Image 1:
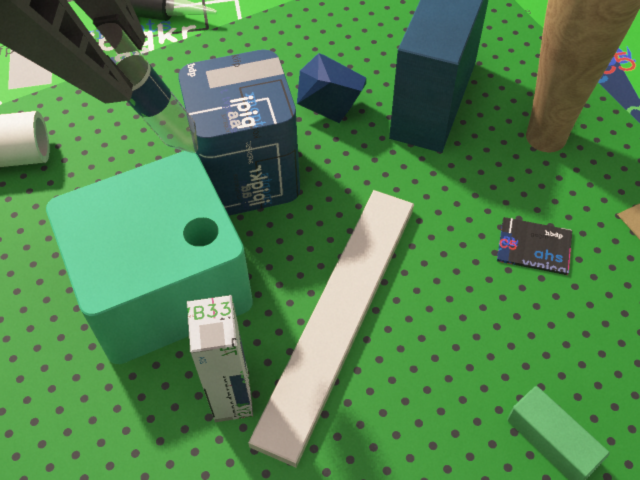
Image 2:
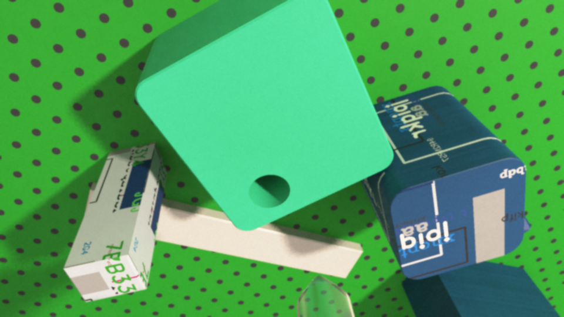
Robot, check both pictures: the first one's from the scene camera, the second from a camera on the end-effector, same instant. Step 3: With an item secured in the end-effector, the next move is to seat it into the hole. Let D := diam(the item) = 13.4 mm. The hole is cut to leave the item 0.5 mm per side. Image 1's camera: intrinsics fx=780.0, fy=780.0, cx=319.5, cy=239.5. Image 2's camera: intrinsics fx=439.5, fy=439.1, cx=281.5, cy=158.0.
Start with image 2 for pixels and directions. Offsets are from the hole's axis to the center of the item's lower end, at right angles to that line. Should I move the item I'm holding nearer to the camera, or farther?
I should move it nearer.
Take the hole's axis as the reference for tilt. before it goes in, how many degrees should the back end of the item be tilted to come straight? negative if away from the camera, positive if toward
-18°
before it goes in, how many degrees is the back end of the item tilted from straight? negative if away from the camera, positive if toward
+18°
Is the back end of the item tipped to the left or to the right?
left
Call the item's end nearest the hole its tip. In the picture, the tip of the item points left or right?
right
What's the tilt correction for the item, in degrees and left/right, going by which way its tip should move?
3° left
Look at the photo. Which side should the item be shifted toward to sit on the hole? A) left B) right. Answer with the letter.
A
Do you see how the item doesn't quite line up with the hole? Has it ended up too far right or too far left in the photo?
It's ended up too far right.
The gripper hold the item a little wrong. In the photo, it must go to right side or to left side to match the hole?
Left side
